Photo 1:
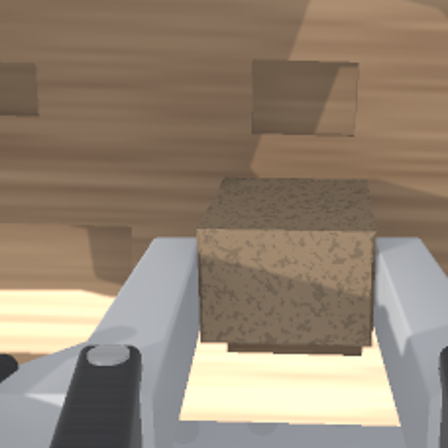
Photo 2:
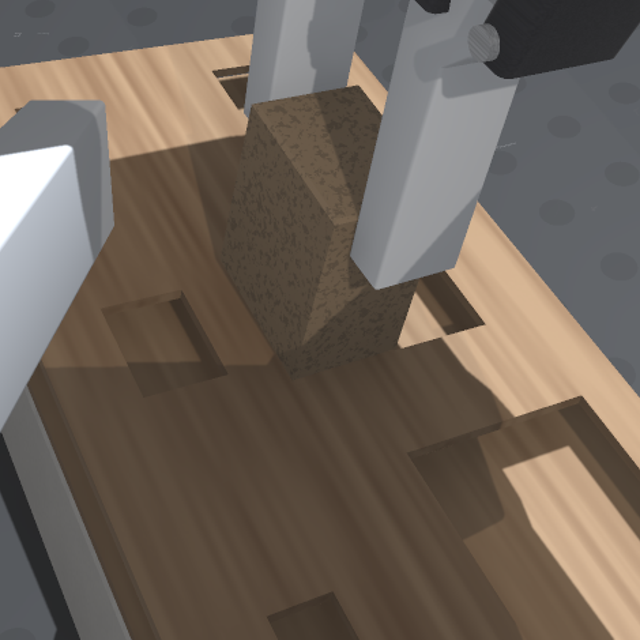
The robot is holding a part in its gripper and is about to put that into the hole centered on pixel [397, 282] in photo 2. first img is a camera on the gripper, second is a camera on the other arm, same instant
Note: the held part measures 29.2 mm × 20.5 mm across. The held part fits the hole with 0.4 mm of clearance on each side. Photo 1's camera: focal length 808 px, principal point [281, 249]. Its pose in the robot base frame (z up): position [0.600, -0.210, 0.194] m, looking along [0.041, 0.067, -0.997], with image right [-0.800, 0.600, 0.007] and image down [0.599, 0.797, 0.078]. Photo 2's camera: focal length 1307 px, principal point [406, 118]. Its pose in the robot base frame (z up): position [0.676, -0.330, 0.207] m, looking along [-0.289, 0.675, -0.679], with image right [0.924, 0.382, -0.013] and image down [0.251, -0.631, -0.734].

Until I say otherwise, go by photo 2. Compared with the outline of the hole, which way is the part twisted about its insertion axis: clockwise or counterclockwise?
It's twisted counterclockwise.
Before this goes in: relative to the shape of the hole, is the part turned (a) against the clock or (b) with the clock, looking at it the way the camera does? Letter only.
a
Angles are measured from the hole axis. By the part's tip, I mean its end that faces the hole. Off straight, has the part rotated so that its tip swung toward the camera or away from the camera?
Away from the camera
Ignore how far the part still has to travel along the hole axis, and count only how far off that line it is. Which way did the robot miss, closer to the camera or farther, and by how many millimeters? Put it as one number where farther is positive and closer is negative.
-13 mm
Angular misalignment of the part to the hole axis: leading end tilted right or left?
Left
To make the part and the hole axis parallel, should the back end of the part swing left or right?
Left
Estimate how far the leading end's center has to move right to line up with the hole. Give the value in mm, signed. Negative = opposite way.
15
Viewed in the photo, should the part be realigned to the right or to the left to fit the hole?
Right
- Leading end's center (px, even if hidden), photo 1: [295, 225]
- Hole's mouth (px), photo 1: [296, 310]
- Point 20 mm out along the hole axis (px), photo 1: [298, 349]
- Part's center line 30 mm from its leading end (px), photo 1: [288, 274]
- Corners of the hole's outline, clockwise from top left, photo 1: [227, 262], [367, 266], [361, 356], [227, 352]
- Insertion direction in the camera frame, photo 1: [0.00, -0.31, 0.95]
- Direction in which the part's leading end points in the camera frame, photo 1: [0.06, -0.32, 0.95]
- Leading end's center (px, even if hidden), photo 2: [305, 305]
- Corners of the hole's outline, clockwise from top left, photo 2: [311, 241], [406, 219], [485, 324], [386, 352]
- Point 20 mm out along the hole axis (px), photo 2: [418, 200]
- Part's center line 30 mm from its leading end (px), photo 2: [339, 182]
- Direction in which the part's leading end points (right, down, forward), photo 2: [-0.23, 0.76, 0.61]
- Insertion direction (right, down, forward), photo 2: [-0.19, 0.79, 0.58]
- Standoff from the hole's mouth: 1 mm
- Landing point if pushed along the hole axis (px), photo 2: [304, 309]
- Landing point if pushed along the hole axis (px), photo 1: [294, 223]
